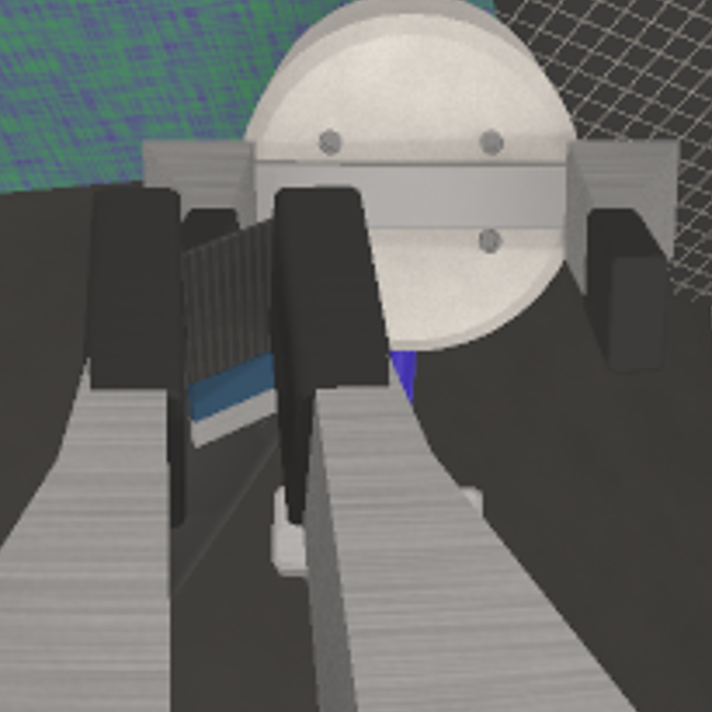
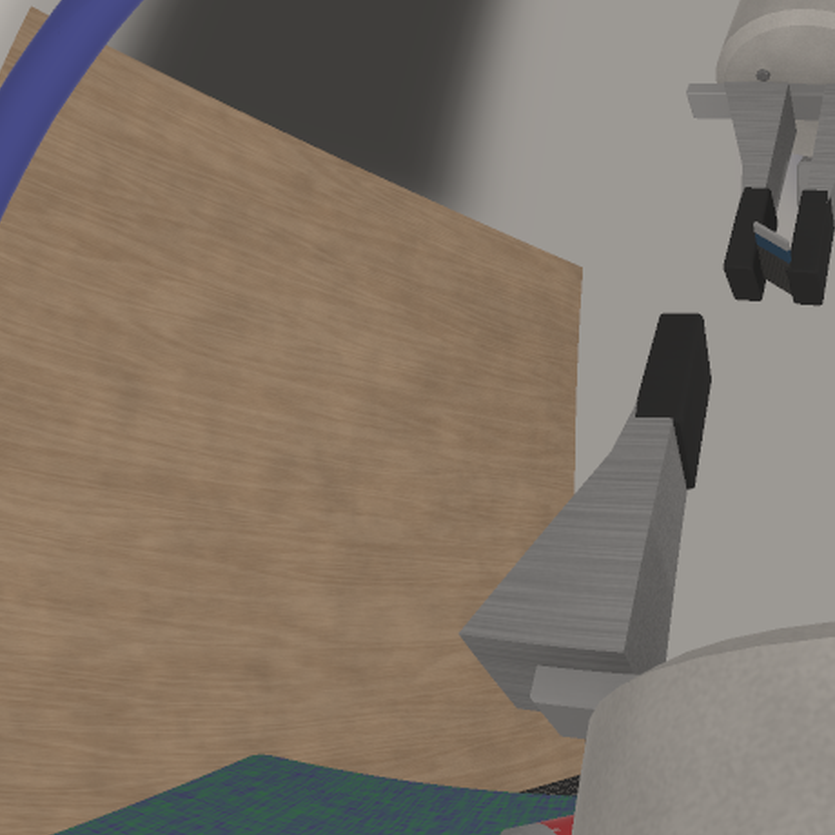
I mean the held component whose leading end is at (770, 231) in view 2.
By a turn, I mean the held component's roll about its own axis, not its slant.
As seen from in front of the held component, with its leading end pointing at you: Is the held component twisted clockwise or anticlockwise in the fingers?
clockwise
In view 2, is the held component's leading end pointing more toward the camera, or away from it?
toward
